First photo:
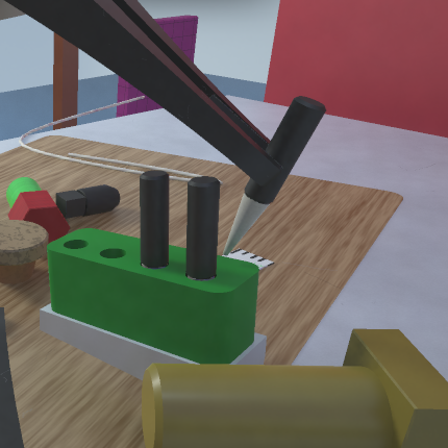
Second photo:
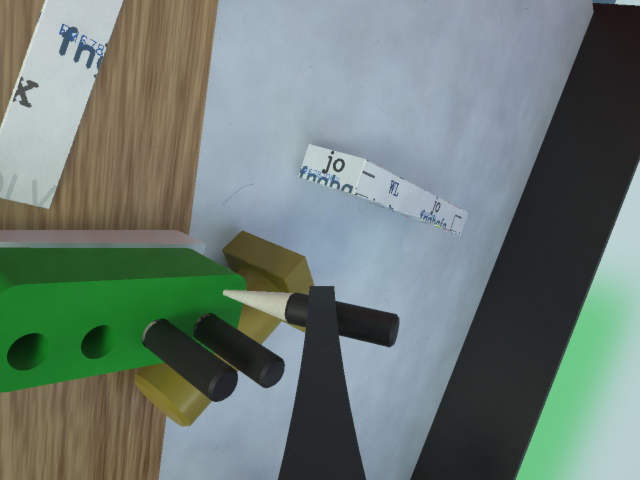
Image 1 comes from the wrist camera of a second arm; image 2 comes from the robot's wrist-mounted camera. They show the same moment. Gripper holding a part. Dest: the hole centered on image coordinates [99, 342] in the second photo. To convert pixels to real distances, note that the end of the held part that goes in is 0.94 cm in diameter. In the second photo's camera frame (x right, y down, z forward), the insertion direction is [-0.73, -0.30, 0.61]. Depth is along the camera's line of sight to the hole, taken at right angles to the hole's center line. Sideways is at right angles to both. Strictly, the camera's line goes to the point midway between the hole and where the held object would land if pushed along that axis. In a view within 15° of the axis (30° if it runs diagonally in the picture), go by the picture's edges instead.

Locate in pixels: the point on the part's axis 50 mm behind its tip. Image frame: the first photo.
(295, 130)

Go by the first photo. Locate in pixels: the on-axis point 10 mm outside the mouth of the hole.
(112, 230)

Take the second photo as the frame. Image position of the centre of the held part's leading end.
(224, 292)

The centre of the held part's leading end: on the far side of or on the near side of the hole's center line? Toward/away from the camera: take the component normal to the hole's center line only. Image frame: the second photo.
far side

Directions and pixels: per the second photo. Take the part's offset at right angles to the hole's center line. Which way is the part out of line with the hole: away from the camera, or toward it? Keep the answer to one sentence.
It is out of line away from the camera.

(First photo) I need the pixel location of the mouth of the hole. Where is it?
(113, 253)

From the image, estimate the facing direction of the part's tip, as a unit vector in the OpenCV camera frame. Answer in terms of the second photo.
[-0.94, -0.17, 0.30]

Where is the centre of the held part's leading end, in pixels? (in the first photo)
(225, 254)

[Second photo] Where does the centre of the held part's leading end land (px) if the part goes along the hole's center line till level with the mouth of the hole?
(218, 288)

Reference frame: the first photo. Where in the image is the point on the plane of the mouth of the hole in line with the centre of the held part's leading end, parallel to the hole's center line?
(224, 262)

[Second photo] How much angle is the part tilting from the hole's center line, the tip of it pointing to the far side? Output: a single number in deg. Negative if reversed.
-15

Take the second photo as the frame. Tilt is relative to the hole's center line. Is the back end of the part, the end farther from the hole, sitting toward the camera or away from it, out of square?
Away from it

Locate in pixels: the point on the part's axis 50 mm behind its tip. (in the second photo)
(365, 324)

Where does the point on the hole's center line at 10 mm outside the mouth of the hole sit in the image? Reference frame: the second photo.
(116, 357)
